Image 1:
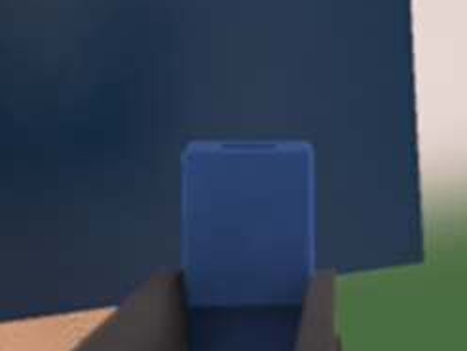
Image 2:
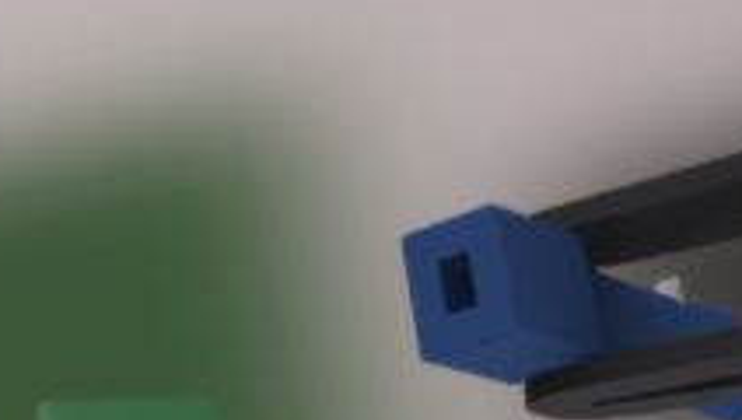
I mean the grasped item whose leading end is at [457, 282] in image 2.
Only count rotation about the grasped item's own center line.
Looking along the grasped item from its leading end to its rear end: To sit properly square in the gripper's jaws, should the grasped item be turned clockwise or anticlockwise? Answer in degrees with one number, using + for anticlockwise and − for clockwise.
-4.5
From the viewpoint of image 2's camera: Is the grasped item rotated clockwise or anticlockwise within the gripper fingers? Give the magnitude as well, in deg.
anticlockwise, 4.5°
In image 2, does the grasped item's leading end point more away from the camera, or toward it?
toward
